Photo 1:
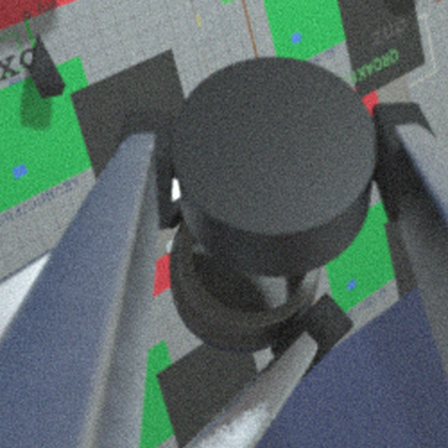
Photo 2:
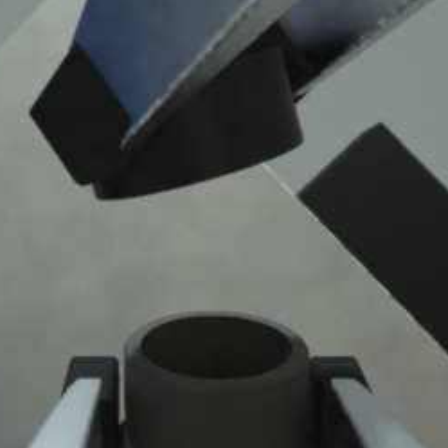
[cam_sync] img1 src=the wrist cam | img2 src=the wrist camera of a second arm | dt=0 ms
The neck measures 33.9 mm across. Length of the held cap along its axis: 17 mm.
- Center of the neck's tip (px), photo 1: (251, 247)
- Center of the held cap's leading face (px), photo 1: (274, 184)
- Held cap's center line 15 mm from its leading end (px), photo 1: (273, 144)
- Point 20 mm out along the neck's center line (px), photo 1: (258, 229)
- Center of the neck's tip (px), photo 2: (216, 344)
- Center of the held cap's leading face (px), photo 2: (199, 168)
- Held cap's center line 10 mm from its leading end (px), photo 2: (184, 115)
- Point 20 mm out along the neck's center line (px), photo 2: (217, 240)
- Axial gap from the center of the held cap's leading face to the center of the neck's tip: 32 mm
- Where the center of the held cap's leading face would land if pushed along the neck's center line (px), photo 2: (197, 331)
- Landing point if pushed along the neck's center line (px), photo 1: (261, 219)

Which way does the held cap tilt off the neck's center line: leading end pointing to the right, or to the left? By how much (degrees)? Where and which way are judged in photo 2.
Right, 16°

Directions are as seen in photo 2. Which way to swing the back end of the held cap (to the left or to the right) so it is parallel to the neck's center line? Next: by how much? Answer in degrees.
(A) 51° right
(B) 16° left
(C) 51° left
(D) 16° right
D

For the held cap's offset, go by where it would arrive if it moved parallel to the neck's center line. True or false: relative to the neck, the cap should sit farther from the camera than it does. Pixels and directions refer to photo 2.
False

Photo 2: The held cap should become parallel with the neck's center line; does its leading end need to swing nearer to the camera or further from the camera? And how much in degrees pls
Further, 5°

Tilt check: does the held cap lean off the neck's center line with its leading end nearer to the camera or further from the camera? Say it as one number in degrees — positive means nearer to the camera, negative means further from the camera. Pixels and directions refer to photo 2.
5
